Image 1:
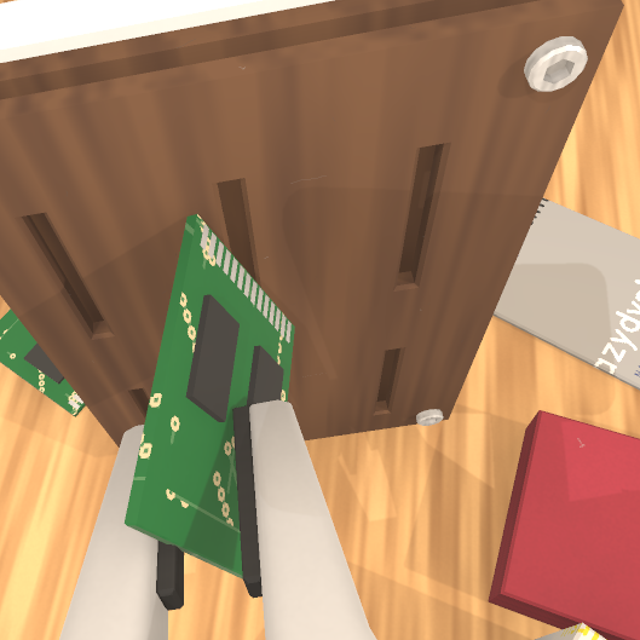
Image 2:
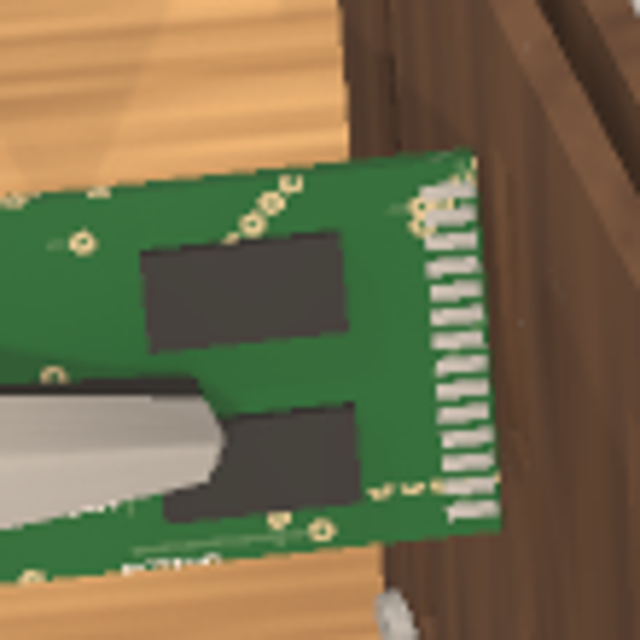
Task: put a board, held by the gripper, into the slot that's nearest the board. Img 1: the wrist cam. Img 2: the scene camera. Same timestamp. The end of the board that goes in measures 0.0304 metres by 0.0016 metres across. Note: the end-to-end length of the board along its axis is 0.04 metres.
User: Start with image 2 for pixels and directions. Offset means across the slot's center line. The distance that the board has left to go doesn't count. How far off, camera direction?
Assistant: 1.8 mm too far from the camera.

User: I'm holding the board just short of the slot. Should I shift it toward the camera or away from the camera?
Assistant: I should shift it toward the camera.

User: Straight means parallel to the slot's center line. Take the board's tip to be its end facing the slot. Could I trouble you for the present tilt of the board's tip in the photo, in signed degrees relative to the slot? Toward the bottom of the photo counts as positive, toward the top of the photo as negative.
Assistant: +12°

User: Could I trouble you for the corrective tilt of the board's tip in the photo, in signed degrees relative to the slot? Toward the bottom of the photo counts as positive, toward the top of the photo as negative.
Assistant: -12°

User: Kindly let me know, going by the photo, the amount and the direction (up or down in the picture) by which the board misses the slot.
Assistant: Down, 1.7 mm

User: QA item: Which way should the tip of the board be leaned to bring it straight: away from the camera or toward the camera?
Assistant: The tip should be leaned 8° away from the camera.
